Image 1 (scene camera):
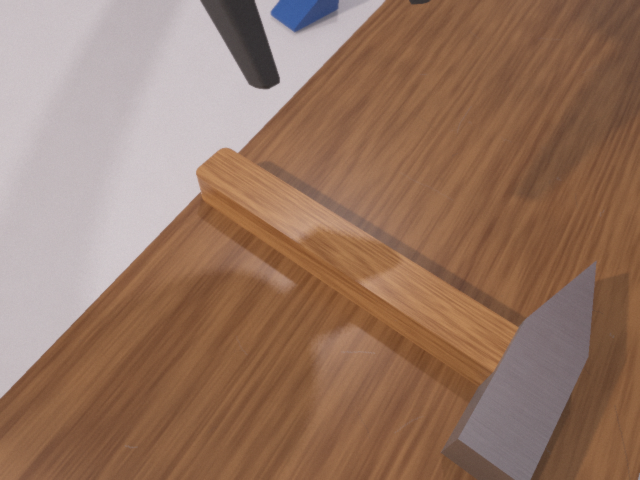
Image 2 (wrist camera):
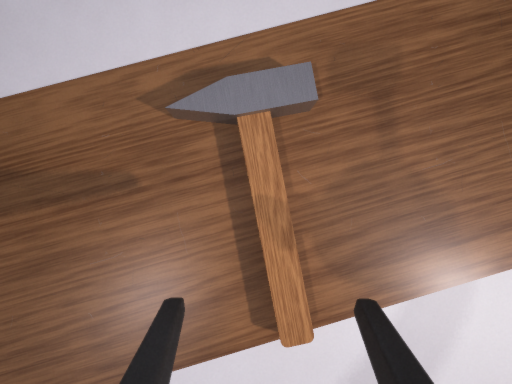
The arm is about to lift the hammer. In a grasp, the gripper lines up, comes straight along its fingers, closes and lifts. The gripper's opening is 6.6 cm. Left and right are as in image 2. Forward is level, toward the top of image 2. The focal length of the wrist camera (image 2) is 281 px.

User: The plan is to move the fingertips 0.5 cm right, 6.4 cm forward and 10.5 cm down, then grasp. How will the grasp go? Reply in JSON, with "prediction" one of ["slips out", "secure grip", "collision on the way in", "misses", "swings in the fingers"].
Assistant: {"prediction": "swings in the fingers"}

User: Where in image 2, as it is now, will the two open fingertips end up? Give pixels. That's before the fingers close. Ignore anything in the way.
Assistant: (222, 166) and (308, 167)

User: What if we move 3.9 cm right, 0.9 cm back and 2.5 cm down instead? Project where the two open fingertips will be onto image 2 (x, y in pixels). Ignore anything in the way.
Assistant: (277, 303) and (414, 303)
